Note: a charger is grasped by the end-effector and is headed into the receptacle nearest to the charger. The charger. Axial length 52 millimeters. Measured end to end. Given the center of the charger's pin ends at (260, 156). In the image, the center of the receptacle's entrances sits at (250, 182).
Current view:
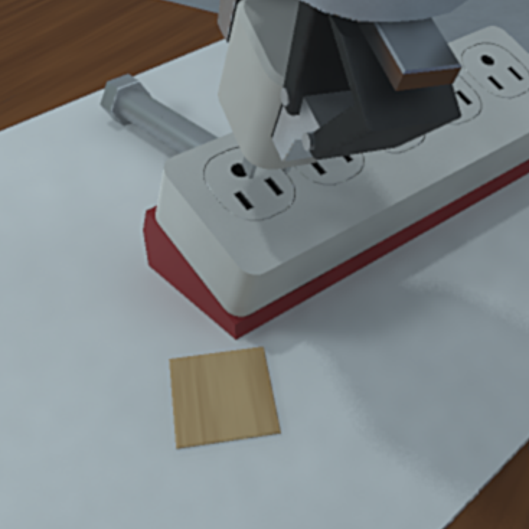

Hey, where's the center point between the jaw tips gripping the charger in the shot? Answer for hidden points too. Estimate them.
(281, 84)

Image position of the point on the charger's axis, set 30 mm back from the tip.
(280, 91)

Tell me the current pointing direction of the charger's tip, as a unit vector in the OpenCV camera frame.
[-0.26, 0.54, 0.80]

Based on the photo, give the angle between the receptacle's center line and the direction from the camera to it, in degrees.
40°

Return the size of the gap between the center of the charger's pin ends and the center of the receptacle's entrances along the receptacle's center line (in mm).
11.6 mm

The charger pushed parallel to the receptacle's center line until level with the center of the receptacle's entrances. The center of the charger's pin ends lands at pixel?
(253, 178)

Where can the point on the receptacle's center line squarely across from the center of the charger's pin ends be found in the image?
(256, 160)

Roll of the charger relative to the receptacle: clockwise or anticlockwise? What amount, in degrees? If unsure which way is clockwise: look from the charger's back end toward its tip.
Clockwise, 16°

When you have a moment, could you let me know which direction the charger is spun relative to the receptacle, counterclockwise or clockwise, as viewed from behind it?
Clockwise

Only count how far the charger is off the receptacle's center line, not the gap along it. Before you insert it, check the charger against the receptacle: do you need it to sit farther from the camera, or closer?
Closer

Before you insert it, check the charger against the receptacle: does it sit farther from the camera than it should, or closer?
Farther
